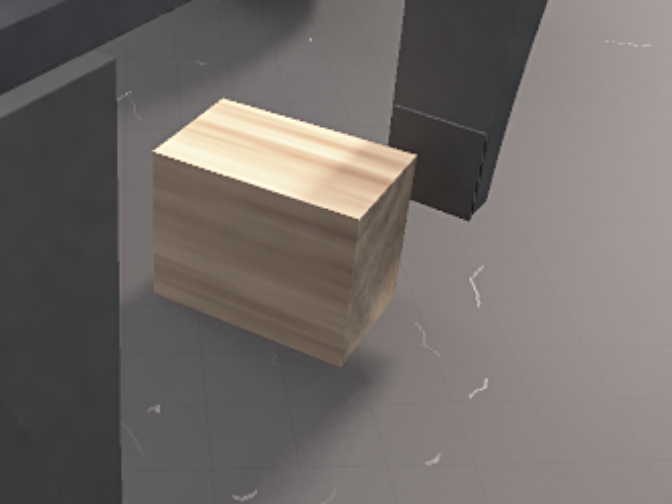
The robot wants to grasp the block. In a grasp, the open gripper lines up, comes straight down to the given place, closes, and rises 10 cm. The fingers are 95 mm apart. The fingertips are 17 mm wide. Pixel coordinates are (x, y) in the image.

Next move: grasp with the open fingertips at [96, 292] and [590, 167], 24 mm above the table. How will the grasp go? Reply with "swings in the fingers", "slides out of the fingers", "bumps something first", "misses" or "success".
success
